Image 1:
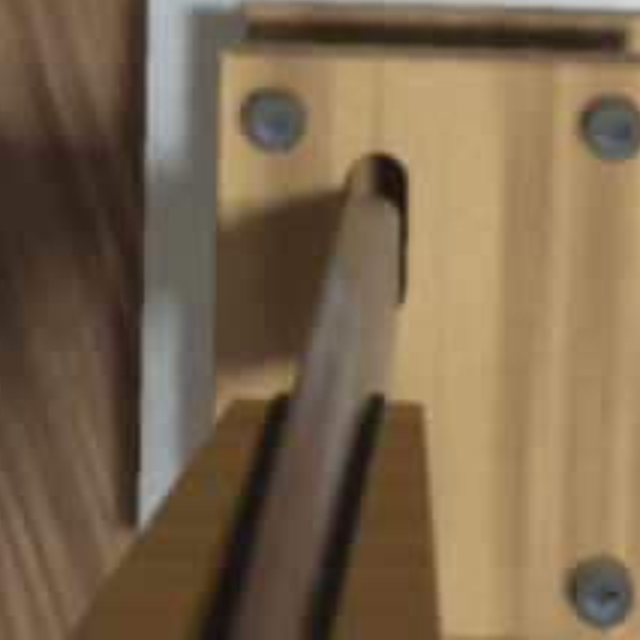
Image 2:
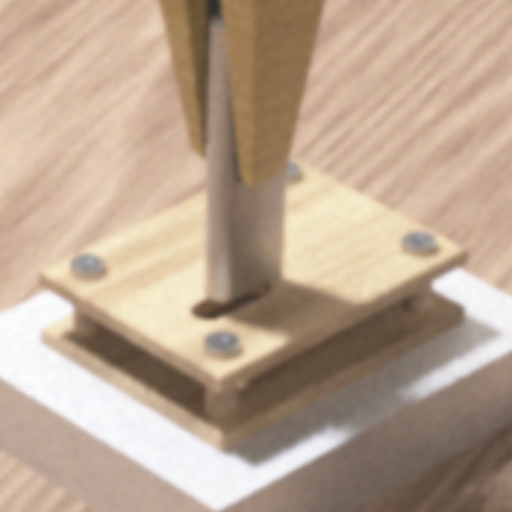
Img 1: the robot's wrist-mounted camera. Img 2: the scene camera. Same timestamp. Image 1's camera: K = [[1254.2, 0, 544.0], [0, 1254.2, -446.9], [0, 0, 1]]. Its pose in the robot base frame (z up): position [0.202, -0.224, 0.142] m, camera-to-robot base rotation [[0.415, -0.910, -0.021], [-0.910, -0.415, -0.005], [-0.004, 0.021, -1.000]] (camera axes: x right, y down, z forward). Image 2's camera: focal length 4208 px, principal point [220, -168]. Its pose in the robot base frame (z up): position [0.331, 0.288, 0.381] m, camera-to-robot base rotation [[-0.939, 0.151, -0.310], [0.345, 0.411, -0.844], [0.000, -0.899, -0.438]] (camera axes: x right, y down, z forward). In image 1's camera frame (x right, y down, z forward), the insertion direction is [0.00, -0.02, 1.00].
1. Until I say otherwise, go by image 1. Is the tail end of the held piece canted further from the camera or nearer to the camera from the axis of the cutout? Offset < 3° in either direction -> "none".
none
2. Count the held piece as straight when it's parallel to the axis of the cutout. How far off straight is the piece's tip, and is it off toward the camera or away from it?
2°, toward the camera
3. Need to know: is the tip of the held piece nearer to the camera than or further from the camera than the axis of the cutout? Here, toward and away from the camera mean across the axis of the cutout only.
further
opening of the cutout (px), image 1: [375, 235]
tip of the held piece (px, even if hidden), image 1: [369, 269]
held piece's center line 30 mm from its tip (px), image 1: [308, 548]
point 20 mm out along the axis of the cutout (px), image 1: [339, 384]
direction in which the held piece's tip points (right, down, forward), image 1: [0.00, -0.06, 1.00]
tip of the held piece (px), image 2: [243, 287]
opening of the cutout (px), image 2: [231, 299]
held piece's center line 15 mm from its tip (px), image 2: [246, 203]
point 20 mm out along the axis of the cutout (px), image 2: [231, 188]
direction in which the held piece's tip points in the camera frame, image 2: [-0.02, 0.91, 0.41]
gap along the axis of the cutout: 1.3 mm
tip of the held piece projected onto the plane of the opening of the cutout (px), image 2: [243, 294]
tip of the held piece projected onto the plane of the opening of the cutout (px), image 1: [371, 260]
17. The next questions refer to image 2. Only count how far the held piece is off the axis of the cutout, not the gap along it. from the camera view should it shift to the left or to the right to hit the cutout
to the left
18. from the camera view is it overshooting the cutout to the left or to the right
to the right
